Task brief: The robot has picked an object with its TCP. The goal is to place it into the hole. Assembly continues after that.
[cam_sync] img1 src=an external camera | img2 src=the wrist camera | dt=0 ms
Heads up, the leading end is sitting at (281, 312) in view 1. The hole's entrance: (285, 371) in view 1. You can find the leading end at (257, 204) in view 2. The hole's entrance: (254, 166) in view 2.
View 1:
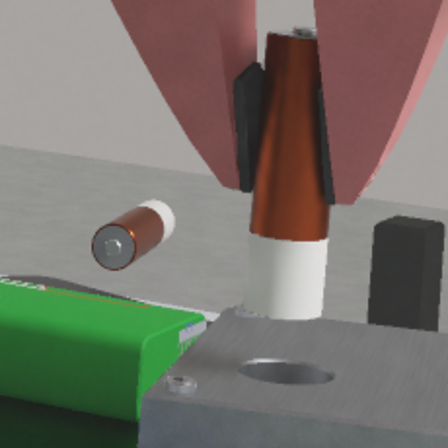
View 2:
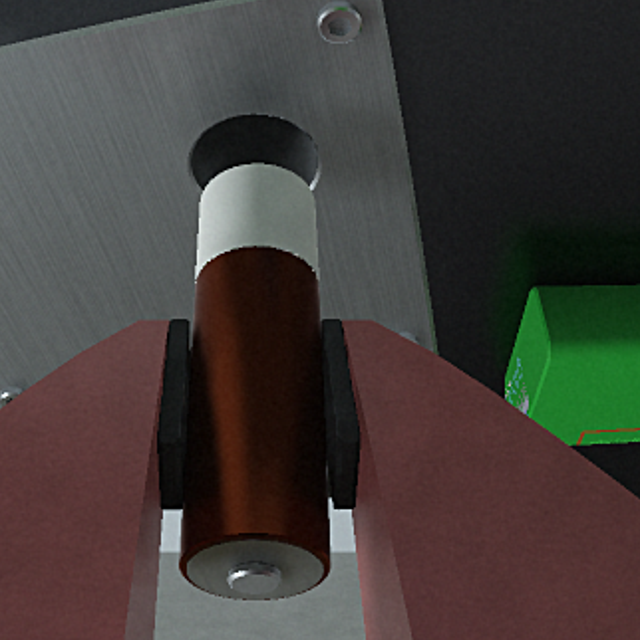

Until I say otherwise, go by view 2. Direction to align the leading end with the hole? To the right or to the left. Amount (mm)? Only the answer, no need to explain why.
0.3 mm left

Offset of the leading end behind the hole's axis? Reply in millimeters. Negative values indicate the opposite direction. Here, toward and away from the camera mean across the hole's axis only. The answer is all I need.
-3.5

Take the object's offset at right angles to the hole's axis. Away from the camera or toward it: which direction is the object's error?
Toward the camera.
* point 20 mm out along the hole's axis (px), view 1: (294, 260)
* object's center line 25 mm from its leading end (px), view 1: (294, 173)
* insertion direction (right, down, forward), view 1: [-0.08, 1.00, -0.04]
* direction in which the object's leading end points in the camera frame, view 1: [-0.09, 1.00, -0.03]
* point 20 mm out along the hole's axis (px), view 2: (255, 275)
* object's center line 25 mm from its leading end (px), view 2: (256, 363)
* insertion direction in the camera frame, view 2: [0.01, -0.71, 0.71]
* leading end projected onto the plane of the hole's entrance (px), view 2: (256, 146)
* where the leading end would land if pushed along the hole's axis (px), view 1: (277, 375)

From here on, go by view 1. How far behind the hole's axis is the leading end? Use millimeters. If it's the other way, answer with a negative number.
-3.2

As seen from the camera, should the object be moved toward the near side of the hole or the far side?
far
